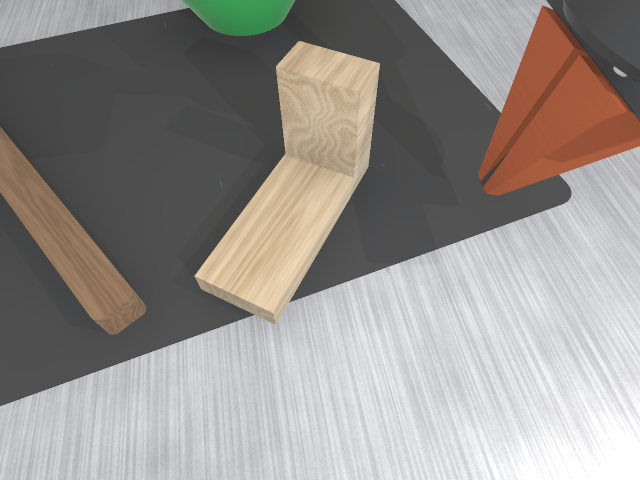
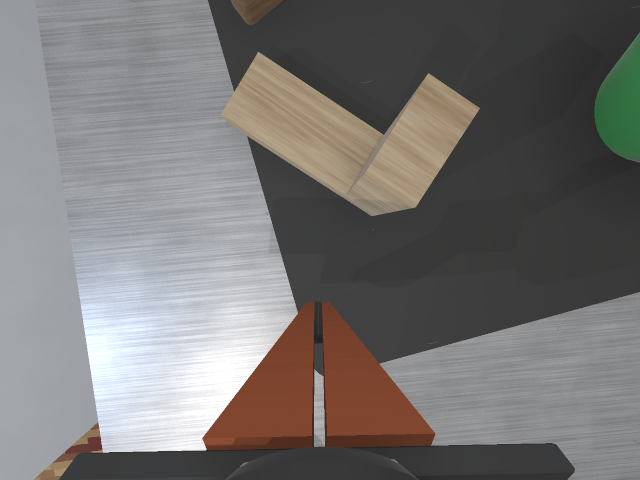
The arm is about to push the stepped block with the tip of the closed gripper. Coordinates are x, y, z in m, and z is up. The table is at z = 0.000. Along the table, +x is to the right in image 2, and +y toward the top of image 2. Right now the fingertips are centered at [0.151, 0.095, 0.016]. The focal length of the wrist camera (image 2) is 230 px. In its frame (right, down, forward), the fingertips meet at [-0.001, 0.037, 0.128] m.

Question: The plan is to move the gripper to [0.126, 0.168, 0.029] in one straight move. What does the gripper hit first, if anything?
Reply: Nothing
